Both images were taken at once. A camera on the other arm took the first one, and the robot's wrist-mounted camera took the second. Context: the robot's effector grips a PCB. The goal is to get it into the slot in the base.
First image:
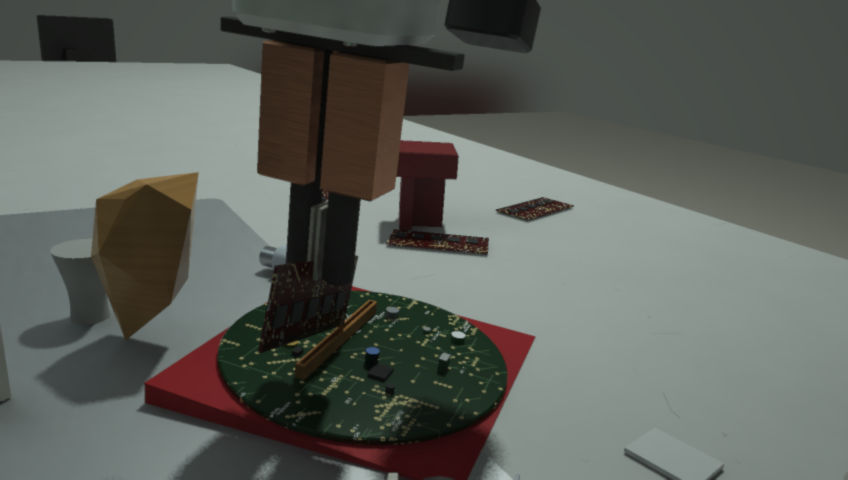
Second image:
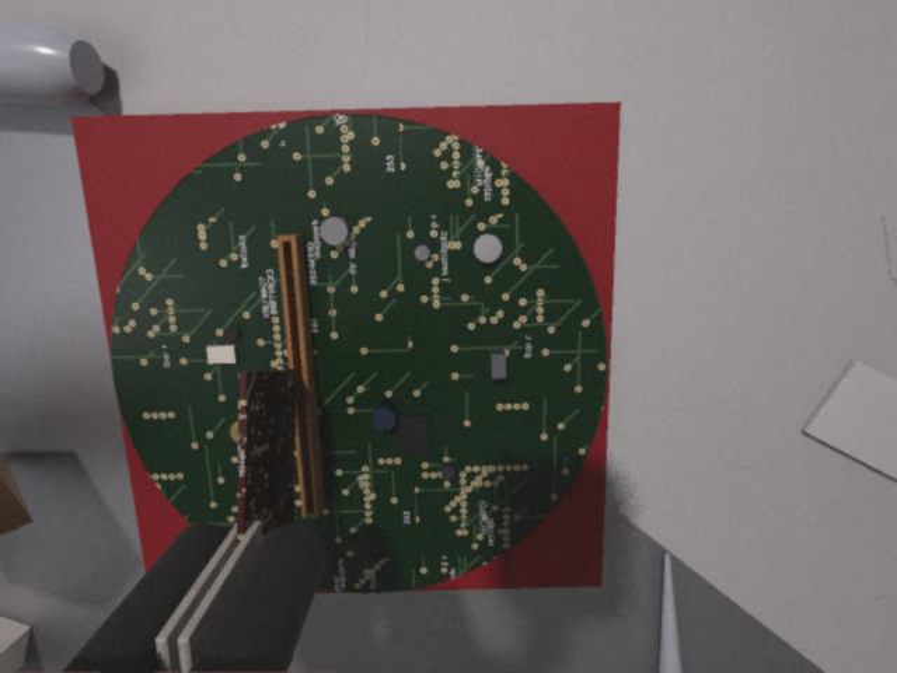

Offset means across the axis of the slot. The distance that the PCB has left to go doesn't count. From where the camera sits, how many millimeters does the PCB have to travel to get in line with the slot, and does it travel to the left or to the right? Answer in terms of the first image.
15.9 mm, to the right

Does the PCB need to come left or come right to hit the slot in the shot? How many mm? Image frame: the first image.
Right, 15.9 mm

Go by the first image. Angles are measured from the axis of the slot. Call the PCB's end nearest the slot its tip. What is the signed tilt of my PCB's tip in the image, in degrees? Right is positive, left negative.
-6.5°

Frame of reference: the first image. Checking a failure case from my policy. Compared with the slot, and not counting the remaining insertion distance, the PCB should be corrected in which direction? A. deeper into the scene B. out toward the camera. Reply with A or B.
A

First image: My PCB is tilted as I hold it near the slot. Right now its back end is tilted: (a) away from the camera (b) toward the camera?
a

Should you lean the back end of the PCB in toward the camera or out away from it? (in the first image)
toward

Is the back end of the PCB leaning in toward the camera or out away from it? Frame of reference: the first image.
away
